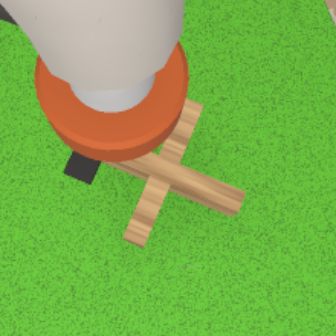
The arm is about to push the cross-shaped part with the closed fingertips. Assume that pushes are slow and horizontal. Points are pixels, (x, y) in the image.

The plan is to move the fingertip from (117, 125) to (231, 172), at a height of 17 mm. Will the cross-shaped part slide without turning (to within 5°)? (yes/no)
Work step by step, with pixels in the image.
In the image, it goes mostly right.
The center of mass is at (163, 173).
The push's line passes above the center of mass.
Pushing right, above the center of mass, turns it clockwise.
Answer: no
